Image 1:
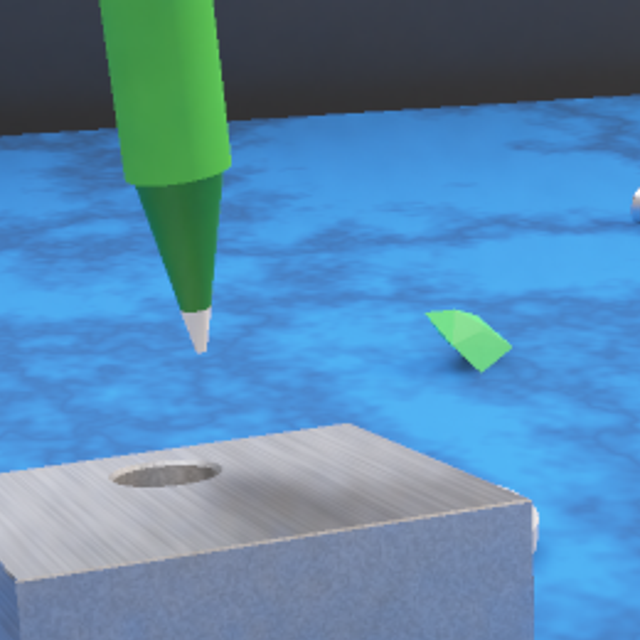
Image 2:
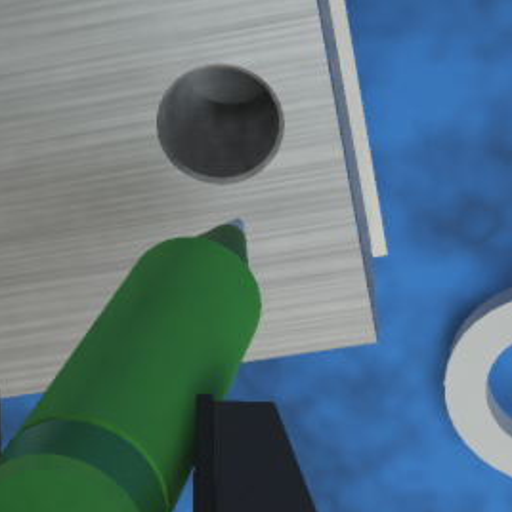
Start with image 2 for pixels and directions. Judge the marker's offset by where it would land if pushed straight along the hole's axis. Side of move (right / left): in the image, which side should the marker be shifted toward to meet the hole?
Left
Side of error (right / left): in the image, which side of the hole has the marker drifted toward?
Right
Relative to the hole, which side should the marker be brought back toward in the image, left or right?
Left
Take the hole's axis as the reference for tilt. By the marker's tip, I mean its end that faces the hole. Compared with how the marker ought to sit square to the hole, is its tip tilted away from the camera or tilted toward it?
Away from the camera
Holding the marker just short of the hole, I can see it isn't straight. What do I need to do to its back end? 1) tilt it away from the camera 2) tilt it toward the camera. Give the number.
1
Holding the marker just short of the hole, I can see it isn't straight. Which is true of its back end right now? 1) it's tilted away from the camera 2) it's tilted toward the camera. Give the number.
2
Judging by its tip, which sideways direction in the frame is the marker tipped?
Right
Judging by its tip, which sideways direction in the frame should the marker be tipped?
Left
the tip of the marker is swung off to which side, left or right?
right
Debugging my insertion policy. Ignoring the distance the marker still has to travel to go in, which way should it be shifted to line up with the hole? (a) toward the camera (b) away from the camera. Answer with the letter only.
a
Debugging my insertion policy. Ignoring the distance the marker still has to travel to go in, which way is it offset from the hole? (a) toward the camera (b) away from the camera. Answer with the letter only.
b
